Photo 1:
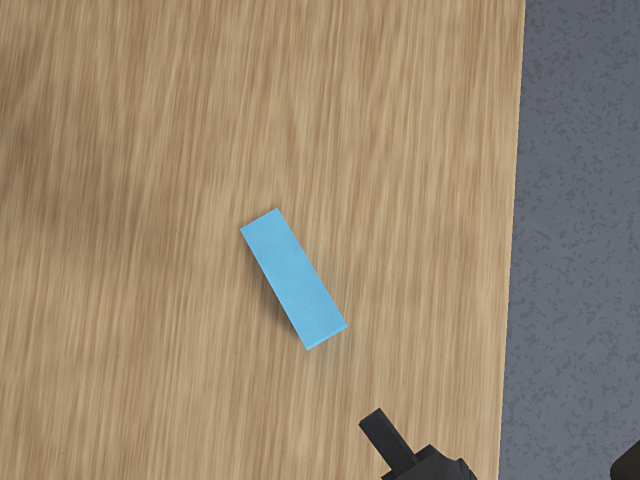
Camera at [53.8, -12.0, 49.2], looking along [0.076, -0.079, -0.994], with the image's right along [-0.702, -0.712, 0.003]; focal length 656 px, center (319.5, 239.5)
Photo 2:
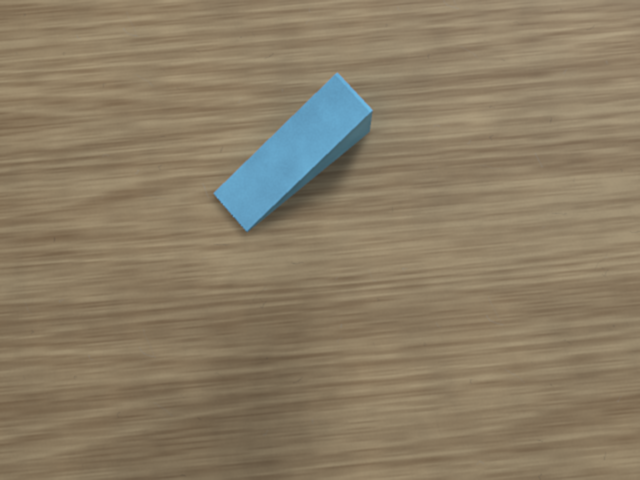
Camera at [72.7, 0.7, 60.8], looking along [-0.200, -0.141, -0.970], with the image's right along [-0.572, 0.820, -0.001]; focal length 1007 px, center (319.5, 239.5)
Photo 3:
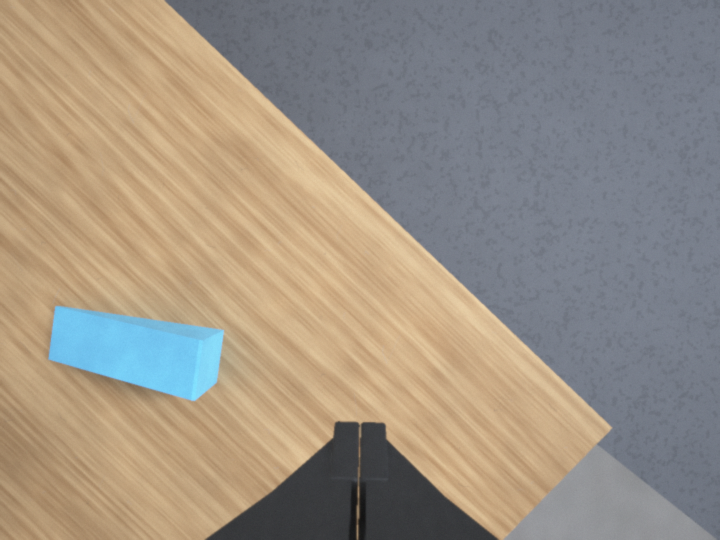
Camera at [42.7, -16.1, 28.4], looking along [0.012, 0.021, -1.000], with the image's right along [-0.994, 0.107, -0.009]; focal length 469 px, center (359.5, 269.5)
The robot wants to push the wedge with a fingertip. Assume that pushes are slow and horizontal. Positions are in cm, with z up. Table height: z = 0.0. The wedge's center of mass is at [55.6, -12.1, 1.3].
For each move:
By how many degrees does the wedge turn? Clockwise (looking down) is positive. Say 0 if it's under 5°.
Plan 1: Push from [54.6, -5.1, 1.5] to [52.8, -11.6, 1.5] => -25
